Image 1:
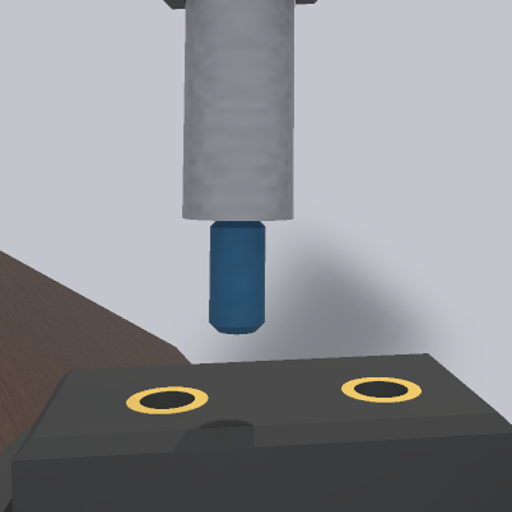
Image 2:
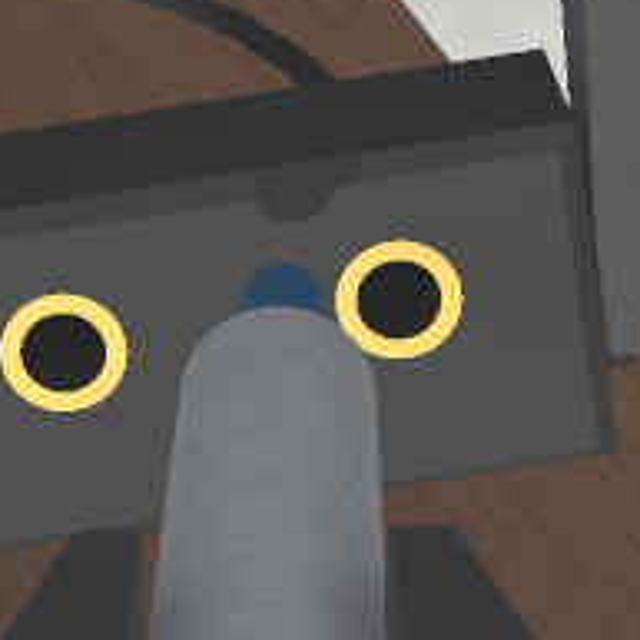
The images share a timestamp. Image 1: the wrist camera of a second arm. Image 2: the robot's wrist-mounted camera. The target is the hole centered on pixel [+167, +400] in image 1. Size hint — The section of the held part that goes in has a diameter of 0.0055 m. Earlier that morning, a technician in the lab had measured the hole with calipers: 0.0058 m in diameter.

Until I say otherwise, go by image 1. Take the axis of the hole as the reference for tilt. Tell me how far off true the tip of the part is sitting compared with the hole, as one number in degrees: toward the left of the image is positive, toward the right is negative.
2°

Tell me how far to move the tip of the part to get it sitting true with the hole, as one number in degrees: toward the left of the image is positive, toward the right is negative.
-2°

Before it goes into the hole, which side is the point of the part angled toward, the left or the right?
It's angled toward the left.

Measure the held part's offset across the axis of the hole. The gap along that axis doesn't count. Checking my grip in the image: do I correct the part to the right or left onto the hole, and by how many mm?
Left, 7 mm

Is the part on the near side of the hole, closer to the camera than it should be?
Yes

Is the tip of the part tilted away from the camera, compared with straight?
No

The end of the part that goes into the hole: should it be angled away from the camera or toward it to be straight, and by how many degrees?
Away from the camera, 2°
